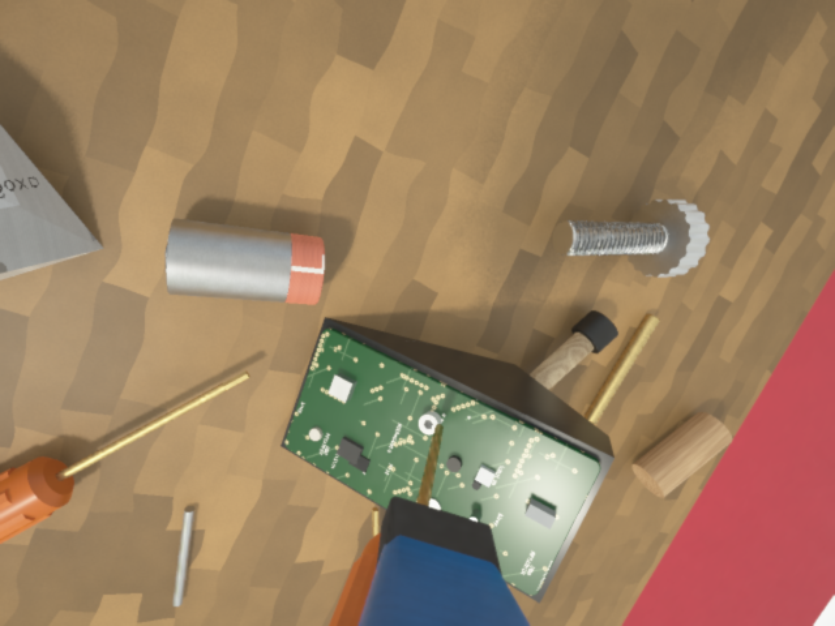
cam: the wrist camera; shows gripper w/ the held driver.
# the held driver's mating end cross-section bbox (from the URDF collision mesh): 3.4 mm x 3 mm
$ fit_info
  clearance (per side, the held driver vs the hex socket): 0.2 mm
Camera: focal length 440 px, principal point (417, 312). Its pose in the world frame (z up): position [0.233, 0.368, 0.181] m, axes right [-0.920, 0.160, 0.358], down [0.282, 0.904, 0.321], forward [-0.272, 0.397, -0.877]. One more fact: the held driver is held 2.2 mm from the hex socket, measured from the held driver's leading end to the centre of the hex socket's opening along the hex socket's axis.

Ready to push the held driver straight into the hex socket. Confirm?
Not yet. Swing the held driver's rear end 11.7° left and 2.6° toward the top of the picture, pivoting on its tip. Move the held driver 5.1 mm left. Then guide it straight in.

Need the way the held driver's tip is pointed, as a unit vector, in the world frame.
[-0.42, 0.30, -0.86]

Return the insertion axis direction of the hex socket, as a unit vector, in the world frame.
[-0.58, 0.36, -0.73]
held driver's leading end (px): (439, 427)
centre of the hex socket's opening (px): (428, 424)
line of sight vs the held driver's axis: 21.9°
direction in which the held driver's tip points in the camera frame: [0.13, -0.12, 0.98]
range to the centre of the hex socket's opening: 17.5 cm
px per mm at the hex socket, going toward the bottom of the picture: 2.5
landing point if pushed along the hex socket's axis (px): (440, 425)
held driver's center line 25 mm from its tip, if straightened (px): (417, 451)
